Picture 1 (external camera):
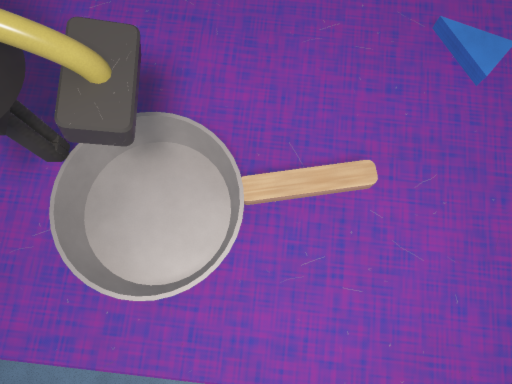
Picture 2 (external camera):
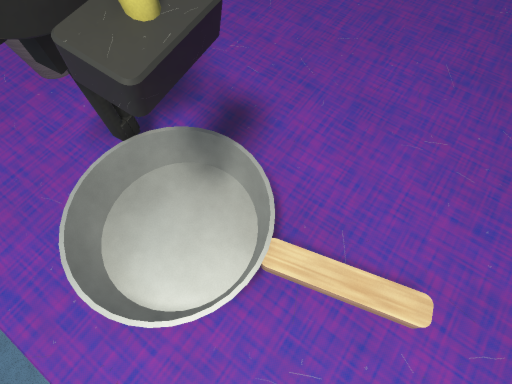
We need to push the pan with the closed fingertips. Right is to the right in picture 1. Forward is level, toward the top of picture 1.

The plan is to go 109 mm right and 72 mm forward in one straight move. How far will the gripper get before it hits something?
About 13 mm
